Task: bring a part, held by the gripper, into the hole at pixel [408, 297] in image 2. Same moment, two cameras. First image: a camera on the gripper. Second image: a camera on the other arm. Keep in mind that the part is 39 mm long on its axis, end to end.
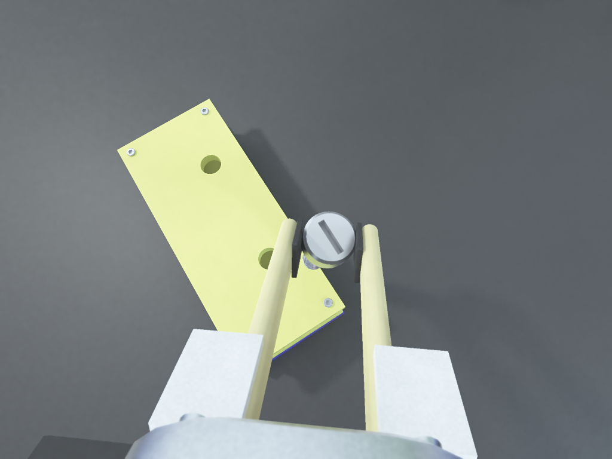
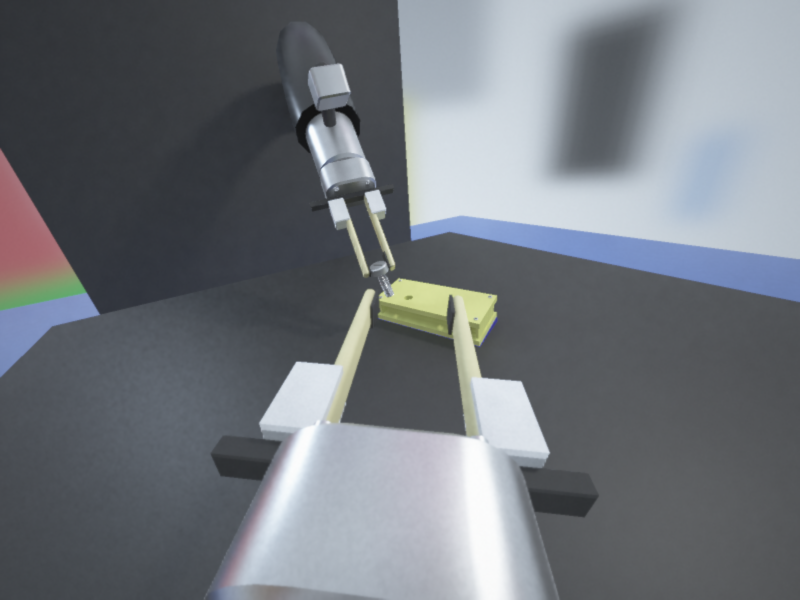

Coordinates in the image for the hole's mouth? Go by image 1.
(269, 258)
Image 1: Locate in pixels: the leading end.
(313, 258)
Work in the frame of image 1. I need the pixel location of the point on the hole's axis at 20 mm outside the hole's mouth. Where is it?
(263, 248)
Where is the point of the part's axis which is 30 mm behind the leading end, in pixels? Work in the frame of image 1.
(326, 242)
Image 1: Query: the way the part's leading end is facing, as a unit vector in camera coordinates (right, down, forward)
[-0.14, 0.25, 0.96]
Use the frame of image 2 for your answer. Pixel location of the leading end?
(389, 294)
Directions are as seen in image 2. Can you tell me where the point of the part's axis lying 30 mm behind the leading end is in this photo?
(380, 272)
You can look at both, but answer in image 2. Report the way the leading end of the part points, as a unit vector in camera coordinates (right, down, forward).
[0.31, 0.78, 0.55]
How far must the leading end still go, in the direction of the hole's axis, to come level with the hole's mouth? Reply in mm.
10.4 mm
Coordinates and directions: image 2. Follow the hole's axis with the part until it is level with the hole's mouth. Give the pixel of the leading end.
(391, 302)
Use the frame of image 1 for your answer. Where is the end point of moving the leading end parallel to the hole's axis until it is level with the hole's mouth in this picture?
(313, 263)
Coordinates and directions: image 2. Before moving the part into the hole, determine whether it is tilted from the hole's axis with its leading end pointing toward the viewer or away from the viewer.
away
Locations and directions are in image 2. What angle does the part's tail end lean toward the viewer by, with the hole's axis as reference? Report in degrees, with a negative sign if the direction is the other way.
2
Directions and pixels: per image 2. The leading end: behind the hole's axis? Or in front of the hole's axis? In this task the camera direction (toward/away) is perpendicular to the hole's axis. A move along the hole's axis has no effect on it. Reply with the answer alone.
in front
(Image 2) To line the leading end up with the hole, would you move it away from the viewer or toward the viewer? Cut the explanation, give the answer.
away
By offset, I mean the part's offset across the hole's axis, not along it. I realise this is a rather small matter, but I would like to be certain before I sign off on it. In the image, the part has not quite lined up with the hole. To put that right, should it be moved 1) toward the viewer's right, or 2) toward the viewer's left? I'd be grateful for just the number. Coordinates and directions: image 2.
1
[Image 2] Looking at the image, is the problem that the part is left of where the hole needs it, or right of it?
It's left of it.
